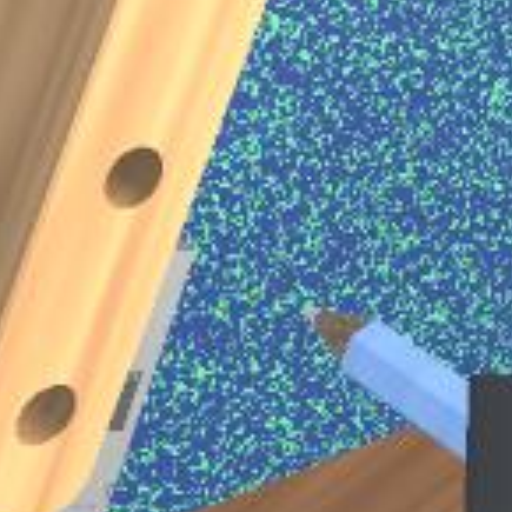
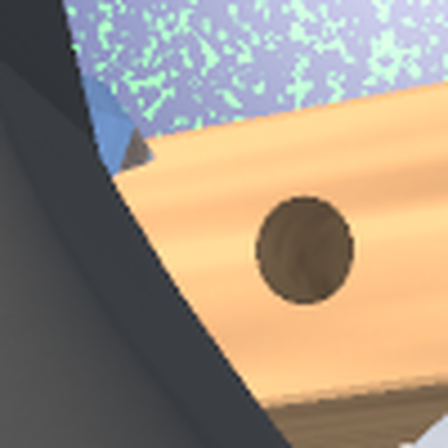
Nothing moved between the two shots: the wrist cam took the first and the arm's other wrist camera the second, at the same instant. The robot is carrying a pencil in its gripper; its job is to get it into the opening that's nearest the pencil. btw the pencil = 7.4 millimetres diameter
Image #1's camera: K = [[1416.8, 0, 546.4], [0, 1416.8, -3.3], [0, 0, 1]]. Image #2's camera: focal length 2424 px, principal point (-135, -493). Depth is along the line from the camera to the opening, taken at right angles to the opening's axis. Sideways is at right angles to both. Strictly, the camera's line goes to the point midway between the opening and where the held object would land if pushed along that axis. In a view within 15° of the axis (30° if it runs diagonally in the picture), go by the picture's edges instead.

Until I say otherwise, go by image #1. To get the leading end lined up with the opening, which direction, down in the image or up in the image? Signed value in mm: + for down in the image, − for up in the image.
-0.7

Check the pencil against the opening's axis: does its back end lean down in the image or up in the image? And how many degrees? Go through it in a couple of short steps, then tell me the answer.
Leading end at (306, 307)
20 mm back along its center line: (429, 395)
If it were straight, that would be at (429, 395)
The difference has a component of 0.0 px up in the image
At about 9.82 px/mm, that's 0.0 / 9.82 = 0.0 mm
Its back end leans asin(0.0 / 20) = 0° that way
Answer: 0°

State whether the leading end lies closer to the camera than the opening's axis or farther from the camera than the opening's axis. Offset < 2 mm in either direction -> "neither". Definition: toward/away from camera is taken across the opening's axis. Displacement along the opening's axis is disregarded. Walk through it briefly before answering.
Image #1: leading end at (306, 307), opening at (134, 177)
Image #2: leading end at (150, 157), opening at (304, 249)
Let g be the gap along the axis, d the offset away from image #1's camera, and s the offset downward in image #1
s ≈ 0.7 mm
In image #1 it looks 24.3 mm out along the axis: 0.7 g + 0.71 d = 24.3
In image #2 it looks -2.8 mm across the axis (down is positive): -1.0 d - 0.02 s = -2.8
Solving: g = 31.9 mm, d = 2.8 mm
Answer: Farther
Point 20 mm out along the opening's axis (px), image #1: (233, 247)
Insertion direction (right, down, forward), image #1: [-0.75, -0.34, 0.57]
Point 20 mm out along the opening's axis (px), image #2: (200, 216)
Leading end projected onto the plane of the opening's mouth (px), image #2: (320, 218)
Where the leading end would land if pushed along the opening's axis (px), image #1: (143, 191)

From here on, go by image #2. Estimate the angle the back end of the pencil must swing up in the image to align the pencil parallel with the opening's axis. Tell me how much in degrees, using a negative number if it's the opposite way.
0

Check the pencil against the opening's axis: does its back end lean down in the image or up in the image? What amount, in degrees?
0°

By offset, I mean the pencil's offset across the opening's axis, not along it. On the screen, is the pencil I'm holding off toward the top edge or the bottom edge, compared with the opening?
top

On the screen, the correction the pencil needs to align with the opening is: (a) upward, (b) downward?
(b) downward
